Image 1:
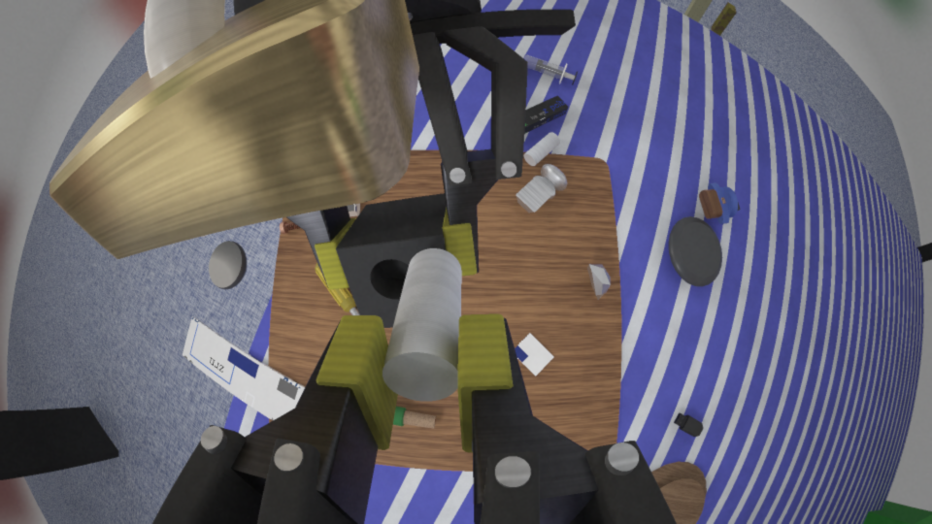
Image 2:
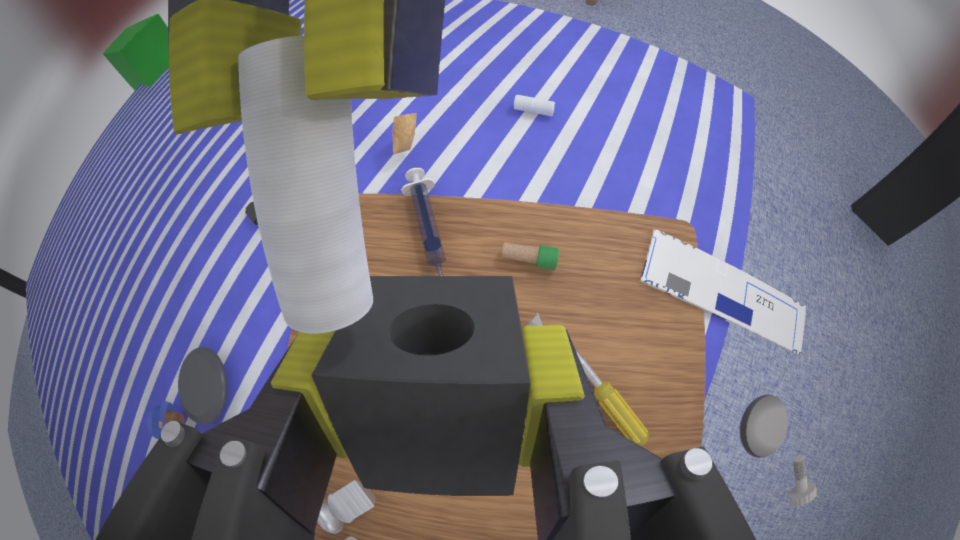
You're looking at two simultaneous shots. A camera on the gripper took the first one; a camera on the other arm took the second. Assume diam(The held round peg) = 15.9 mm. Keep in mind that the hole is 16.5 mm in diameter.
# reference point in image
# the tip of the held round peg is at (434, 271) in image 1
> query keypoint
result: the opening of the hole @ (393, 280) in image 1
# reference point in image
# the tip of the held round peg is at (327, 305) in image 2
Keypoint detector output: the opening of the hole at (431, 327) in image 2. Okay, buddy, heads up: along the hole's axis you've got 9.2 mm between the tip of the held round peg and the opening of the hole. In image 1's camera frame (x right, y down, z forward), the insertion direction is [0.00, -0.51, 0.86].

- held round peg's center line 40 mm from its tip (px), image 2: (293, 52)
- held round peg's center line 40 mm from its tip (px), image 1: (421, 377)
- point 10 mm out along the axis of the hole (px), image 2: (427, 281)
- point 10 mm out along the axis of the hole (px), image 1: (388, 297)

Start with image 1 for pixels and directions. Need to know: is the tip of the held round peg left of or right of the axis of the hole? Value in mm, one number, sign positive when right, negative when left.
12.2

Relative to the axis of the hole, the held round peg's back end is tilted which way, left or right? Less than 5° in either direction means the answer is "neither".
neither

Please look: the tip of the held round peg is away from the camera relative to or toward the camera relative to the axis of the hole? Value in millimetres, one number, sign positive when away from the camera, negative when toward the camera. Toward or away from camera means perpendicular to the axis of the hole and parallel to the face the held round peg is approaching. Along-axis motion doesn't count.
-13.0

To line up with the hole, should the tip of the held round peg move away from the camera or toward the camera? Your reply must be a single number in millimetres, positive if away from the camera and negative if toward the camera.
13.0
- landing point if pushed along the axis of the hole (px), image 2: (339, 347)
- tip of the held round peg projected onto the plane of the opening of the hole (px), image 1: (436, 256)

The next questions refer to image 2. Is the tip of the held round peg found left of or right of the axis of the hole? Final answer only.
left

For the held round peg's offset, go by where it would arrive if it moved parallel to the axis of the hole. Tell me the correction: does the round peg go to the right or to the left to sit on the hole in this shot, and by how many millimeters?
To the right, 17.8 millimeters

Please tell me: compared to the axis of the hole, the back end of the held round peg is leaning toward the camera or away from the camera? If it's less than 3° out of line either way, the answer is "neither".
neither
